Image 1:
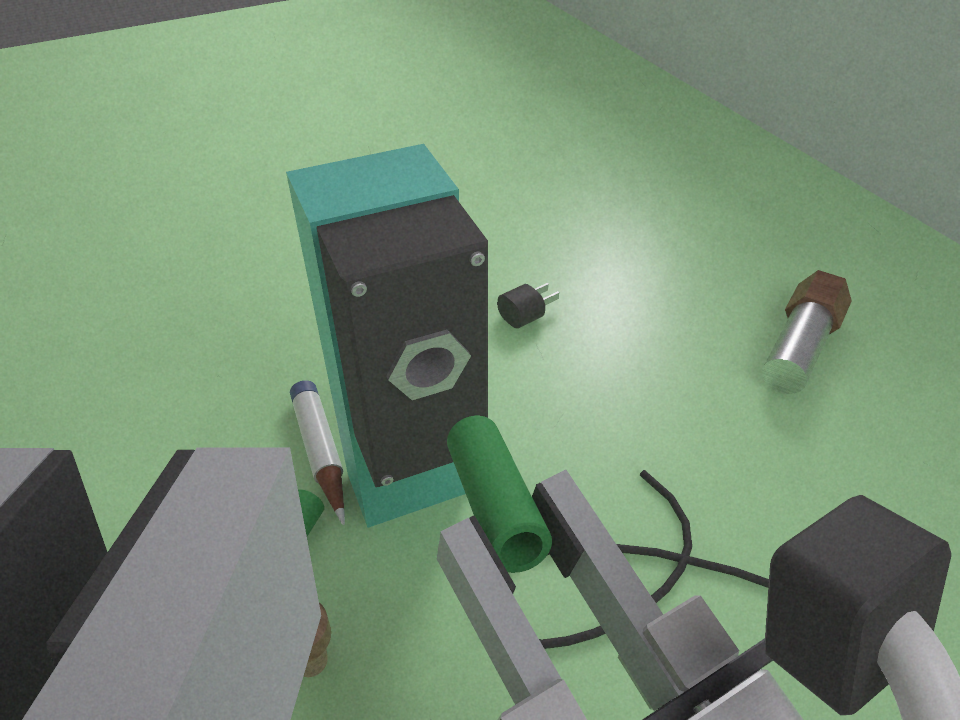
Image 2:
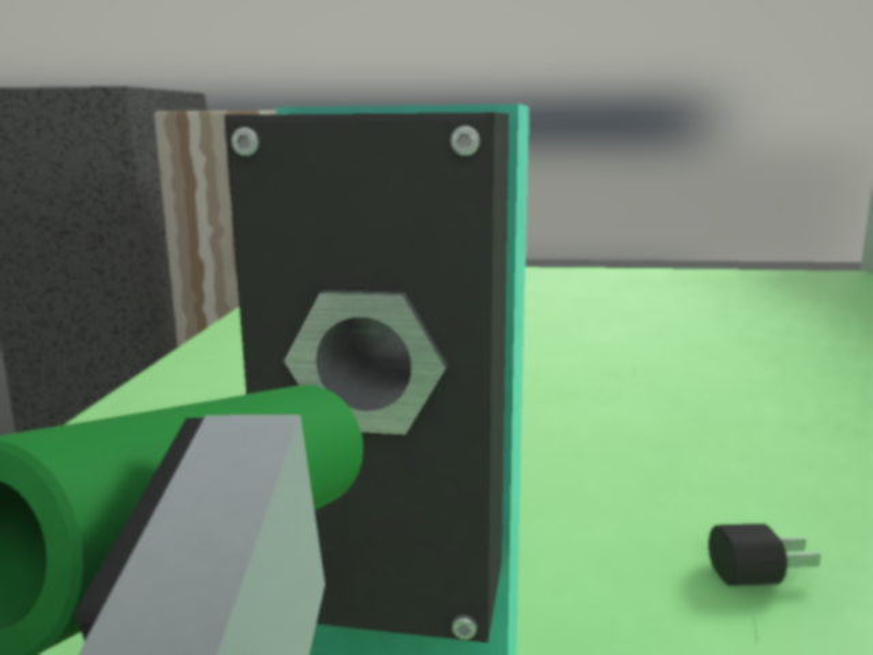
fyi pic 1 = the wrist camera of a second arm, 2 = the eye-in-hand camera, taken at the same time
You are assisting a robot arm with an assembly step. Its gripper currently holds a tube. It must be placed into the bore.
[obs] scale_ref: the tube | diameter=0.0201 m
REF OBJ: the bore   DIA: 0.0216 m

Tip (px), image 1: [473, 438]
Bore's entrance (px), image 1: [430, 367]
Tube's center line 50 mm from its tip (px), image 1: [510, 524]
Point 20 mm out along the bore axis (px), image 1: [447, 400]
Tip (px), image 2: [307, 445]
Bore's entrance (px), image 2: [363, 364]
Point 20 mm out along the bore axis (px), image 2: [335, 396]
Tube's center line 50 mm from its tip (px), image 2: [84, 520]
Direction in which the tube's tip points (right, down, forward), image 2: [0.30, -0.01, 0.95]
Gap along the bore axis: 41.6 mm
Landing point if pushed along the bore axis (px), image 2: [371, 367]
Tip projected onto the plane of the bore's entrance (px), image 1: [434, 367]
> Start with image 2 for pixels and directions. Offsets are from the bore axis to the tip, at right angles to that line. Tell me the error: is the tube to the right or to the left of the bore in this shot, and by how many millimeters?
To the right, 1.8 millimeters
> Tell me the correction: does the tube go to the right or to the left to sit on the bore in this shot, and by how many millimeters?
To the left, 1.8 millimeters
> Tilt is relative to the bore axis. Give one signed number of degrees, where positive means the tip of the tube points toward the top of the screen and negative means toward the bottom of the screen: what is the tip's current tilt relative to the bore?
-14.1
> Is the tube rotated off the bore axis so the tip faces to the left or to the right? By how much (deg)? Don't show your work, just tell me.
Right, 7.7°
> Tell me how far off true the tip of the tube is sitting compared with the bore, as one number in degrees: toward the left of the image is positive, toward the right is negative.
-7.7°
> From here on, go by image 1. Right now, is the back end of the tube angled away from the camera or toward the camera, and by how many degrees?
Toward the camera, 15.9 degrees
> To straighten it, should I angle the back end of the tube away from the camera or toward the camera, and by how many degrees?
Away from the camera, 15.9 degrees
